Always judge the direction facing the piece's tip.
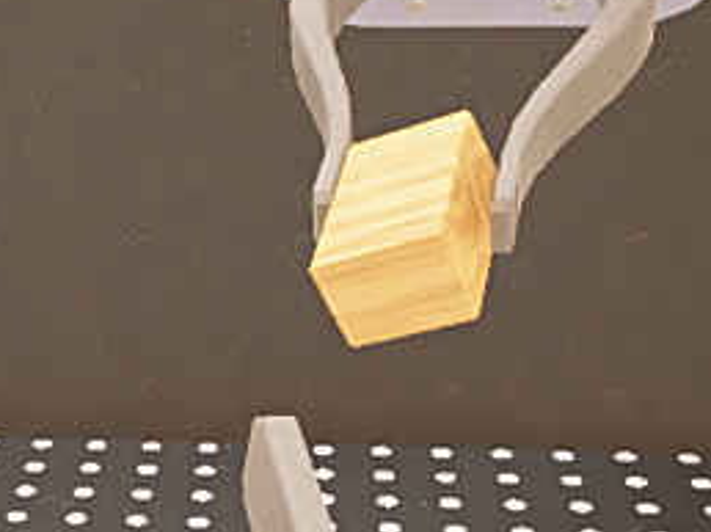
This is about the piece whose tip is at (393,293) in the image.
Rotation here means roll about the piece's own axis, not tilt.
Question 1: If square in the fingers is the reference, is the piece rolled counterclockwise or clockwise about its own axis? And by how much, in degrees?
22° counterclockwise
